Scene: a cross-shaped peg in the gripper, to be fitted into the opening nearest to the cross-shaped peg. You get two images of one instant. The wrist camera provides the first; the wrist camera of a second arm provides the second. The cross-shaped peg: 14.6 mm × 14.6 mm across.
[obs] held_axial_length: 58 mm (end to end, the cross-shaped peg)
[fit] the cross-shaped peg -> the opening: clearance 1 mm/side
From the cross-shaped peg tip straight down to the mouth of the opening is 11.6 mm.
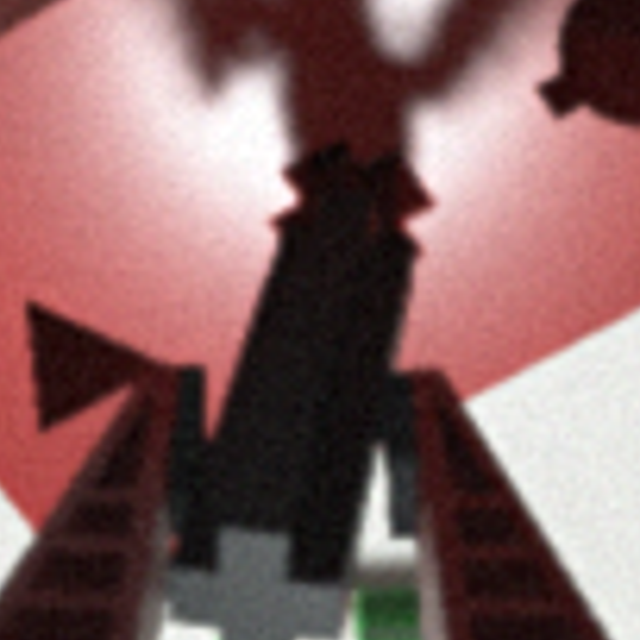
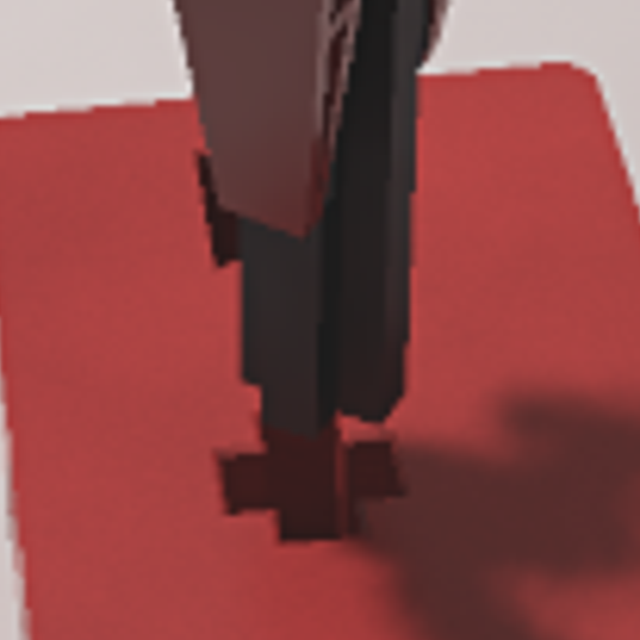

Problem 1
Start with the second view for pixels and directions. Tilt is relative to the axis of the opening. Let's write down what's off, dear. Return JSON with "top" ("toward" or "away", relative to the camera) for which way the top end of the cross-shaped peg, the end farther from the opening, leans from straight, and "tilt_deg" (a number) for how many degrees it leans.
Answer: {"top": "away", "tilt_deg": 6}

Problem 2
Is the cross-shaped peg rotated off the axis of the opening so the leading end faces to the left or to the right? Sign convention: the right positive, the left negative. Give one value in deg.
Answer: -2

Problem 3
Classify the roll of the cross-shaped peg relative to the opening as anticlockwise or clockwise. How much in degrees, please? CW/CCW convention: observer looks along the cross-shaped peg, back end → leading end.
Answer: 34 degrees clockwise

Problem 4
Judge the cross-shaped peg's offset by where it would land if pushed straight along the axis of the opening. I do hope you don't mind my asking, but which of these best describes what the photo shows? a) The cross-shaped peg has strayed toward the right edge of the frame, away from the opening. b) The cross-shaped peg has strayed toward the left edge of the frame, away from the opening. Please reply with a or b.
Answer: a

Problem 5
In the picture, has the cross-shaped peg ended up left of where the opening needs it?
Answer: No

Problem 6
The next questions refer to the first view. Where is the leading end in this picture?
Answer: (348, 251)

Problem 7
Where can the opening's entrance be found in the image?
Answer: (351, 212)

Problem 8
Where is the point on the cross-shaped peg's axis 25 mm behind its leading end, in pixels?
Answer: (313, 381)

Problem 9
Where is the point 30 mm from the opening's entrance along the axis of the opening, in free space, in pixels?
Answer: (345, 353)

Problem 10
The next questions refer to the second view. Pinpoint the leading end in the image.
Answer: (322, 387)

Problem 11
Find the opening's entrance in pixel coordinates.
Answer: (309, 471)

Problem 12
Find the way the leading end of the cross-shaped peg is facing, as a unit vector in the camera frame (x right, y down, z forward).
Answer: [-0.01, 0.86, 0.51]

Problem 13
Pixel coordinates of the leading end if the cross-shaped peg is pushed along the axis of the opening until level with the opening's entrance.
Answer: (323, 475)

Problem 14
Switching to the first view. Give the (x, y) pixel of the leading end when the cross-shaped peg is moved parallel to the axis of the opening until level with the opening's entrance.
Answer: (351, 201)

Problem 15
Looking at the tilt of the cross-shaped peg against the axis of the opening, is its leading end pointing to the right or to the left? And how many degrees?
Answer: 6 degrees right

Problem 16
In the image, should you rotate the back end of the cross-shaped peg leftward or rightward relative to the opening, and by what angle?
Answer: Rightward, 6°

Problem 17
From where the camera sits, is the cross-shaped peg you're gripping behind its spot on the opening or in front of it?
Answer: In front
